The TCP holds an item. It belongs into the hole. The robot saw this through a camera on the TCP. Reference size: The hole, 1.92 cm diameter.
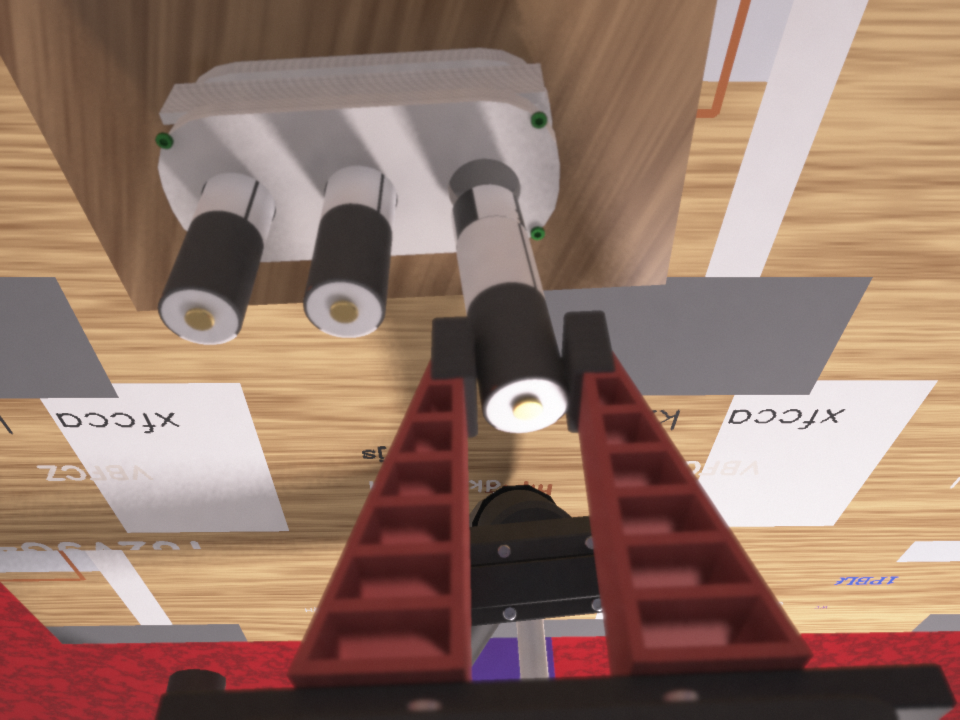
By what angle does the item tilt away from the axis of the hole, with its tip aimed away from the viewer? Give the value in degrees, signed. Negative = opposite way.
-1
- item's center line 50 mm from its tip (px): [515, 352]
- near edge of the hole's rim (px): [482, 158]
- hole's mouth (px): [484, 190]
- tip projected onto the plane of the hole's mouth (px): [485, 201]
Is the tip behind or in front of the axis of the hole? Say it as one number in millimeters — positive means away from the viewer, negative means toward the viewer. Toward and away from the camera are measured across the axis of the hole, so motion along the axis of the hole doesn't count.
+3.5
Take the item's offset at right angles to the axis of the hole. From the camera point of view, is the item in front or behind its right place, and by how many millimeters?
Behind, 3.5 mm
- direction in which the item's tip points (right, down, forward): [-0.12, -0.74, 0.67]
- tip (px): [485, 213]
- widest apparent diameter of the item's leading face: 70 px
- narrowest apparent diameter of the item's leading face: 56 px
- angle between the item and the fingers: 6°
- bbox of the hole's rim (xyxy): [447, 158, 520, 220]
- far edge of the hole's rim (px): [485, 220]
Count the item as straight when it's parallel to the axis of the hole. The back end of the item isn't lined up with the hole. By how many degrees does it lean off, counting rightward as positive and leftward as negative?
+6°
